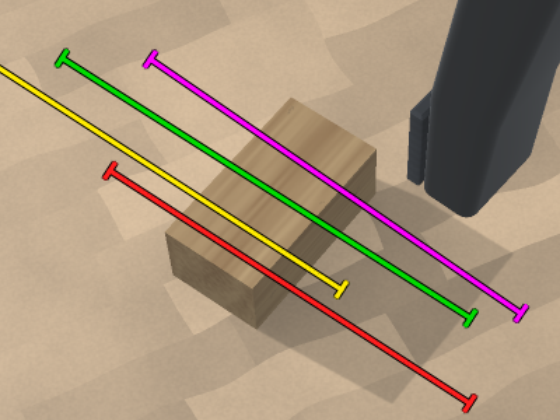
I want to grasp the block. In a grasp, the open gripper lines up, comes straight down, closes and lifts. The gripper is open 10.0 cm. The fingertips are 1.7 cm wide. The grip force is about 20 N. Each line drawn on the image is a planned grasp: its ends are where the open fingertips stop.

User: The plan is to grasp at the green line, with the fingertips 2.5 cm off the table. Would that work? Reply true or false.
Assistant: false
